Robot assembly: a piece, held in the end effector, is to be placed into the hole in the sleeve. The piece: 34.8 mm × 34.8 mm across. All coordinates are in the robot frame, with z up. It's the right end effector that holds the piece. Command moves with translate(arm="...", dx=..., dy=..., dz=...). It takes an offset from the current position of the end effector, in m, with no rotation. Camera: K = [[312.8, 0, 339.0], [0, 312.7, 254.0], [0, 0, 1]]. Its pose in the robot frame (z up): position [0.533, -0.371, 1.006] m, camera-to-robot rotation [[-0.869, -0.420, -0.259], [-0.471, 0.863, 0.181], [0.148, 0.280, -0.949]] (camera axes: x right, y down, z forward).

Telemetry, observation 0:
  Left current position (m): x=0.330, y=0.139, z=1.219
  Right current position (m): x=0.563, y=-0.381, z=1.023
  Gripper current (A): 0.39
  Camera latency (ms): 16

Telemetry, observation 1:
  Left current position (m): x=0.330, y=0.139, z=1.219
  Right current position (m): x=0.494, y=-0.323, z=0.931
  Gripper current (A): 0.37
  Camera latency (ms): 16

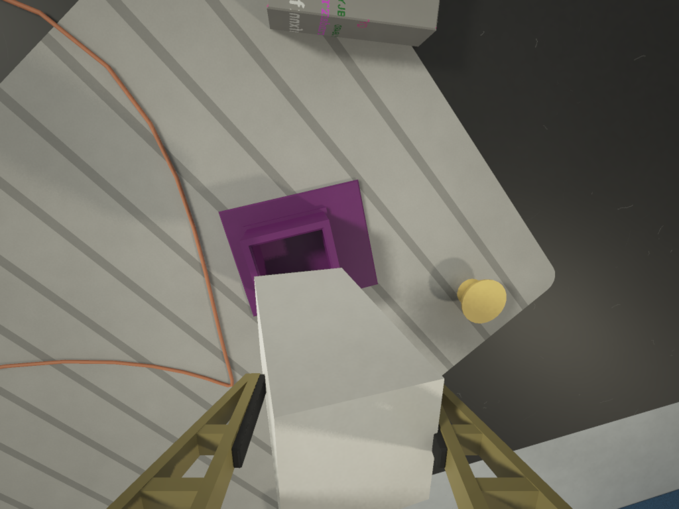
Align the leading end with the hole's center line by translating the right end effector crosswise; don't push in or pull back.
translate(arm="right", dx=0.003, dy=-0.003, dz=0.000)

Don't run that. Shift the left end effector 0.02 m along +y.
translate(arm="left", dx=0.000, dy=0.020, dz=0.000)
